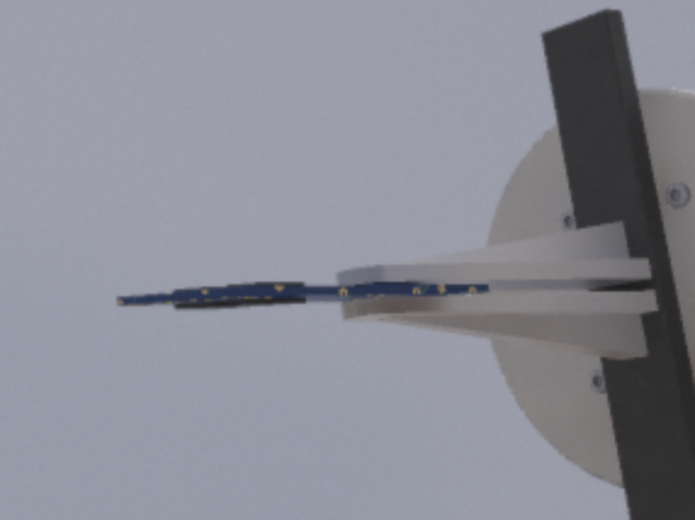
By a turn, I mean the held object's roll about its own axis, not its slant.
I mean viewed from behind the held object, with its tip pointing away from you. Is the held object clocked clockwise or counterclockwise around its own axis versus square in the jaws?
counterclockwise
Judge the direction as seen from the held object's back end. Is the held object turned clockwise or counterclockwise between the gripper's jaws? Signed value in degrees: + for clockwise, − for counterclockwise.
-7
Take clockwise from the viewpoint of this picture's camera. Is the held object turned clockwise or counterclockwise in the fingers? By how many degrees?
7° clockwise
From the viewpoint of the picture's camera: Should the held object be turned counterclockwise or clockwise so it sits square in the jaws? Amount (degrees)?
7° counterclockwise
